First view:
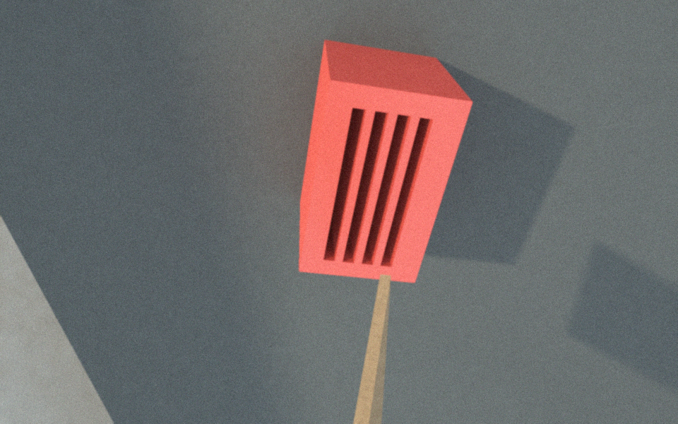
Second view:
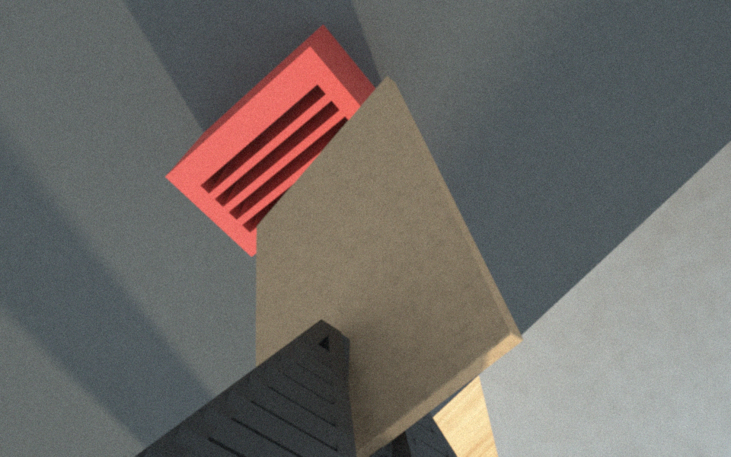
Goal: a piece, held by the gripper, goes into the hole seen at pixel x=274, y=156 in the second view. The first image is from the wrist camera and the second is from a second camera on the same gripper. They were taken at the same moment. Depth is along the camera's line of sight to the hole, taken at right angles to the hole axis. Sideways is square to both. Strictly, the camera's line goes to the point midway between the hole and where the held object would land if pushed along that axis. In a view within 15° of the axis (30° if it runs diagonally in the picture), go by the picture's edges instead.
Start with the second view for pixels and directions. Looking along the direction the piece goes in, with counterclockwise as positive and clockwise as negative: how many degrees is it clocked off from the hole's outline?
10°
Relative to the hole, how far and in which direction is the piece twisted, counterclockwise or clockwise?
It's twisted 10° counterclockwise.
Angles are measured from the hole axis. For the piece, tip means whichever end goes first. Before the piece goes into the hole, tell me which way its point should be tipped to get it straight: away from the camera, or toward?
Away
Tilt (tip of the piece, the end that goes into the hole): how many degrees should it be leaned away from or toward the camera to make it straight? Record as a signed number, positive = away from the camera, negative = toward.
5°
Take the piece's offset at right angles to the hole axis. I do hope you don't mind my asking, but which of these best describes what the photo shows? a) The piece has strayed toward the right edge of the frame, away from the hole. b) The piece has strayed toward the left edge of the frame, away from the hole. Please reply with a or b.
a
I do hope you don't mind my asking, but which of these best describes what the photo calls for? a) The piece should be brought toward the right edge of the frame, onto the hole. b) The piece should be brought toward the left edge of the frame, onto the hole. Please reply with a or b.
b
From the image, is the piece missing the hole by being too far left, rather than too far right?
No
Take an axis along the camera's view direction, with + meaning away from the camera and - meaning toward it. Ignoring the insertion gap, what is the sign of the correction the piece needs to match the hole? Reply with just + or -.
+
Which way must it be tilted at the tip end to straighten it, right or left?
right
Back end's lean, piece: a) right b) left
a
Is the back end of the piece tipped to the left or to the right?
right
